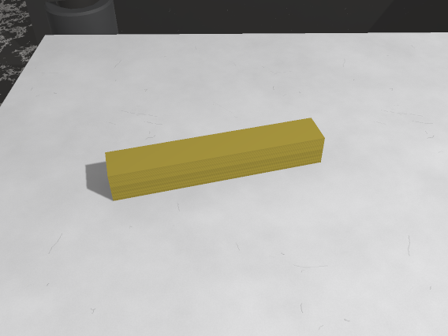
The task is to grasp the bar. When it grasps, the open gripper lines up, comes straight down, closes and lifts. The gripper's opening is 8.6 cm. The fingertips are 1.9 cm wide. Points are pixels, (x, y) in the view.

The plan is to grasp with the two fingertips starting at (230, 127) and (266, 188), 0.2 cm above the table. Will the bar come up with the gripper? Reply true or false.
true
